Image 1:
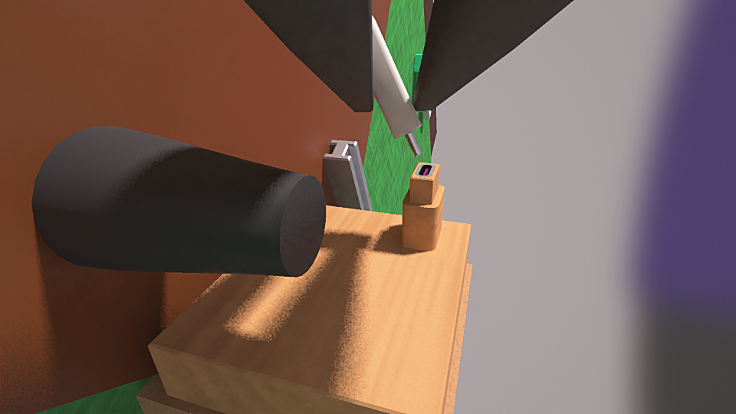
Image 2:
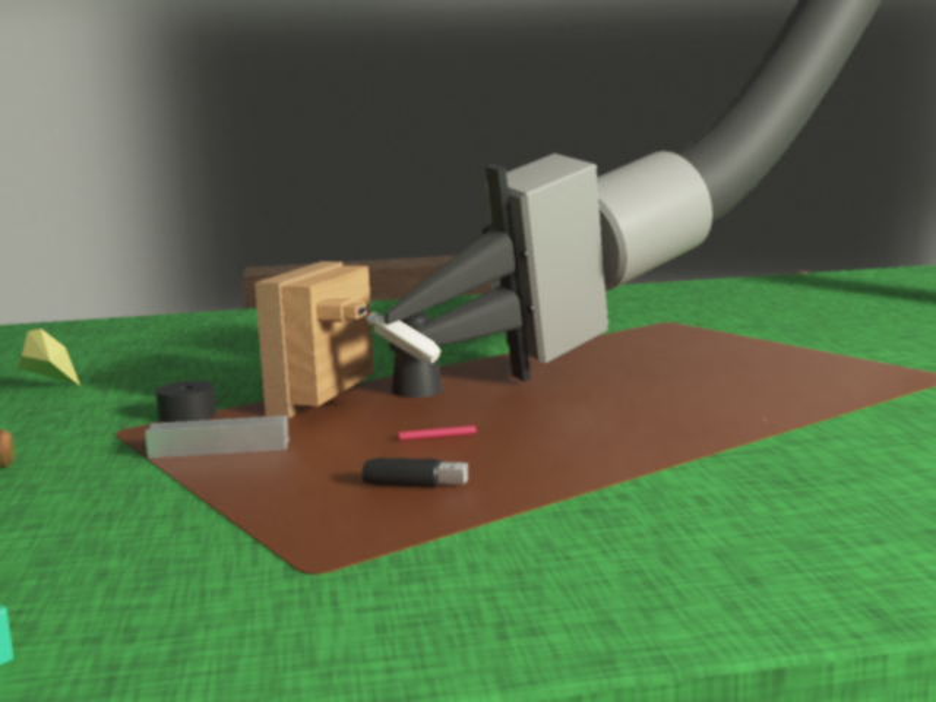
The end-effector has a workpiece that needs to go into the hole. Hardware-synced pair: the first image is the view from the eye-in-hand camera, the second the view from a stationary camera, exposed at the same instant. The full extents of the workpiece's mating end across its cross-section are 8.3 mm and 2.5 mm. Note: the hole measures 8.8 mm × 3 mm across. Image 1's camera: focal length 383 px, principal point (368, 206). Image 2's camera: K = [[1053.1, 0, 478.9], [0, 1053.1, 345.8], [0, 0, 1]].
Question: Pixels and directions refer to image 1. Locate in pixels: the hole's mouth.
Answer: (425, 170)

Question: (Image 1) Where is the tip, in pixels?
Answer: (417, 153)

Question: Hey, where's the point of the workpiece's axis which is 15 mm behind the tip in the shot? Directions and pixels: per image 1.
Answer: (396, 106)

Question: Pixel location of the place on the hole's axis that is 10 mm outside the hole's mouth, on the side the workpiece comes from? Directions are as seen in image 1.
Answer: (427, 137)

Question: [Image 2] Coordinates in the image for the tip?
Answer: (369, 315)

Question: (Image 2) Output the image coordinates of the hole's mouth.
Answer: (361, 310)

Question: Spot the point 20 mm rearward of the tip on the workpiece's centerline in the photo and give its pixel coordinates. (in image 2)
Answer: (399, 334)

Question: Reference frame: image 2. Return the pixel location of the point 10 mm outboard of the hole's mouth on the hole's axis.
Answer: (378, 311)

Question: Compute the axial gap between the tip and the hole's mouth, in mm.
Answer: 4.8

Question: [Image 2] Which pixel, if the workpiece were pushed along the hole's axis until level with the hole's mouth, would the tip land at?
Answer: (361, 315)

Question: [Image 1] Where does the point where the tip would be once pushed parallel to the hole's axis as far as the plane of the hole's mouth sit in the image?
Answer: (417, 169)

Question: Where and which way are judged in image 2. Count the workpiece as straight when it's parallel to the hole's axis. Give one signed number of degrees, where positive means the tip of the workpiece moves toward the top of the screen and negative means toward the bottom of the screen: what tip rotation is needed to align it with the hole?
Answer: -28.2

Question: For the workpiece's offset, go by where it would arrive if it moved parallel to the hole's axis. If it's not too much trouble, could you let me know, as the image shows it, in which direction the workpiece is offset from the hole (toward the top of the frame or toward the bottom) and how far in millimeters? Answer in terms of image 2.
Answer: Toward the bottom of the frame, 2.5 mm

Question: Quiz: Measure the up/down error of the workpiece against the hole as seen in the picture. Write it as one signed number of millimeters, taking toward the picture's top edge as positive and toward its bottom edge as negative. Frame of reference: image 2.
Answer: -2.5 mm

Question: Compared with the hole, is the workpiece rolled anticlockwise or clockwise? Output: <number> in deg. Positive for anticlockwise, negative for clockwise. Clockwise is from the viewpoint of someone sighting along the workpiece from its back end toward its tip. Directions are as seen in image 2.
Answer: 17.3

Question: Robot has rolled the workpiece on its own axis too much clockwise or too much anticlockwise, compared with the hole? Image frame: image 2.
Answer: anticlockwise
